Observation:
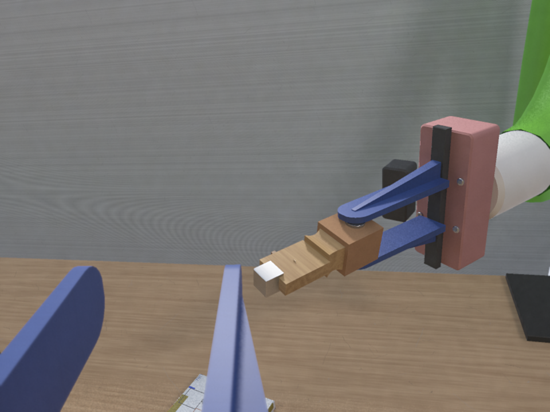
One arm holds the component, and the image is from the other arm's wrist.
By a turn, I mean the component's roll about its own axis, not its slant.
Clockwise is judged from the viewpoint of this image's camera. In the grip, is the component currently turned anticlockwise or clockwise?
clockwise

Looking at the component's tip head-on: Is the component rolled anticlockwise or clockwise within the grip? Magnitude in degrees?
clockwise, 11 deg

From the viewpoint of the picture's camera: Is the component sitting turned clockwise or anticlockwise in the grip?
clockwise
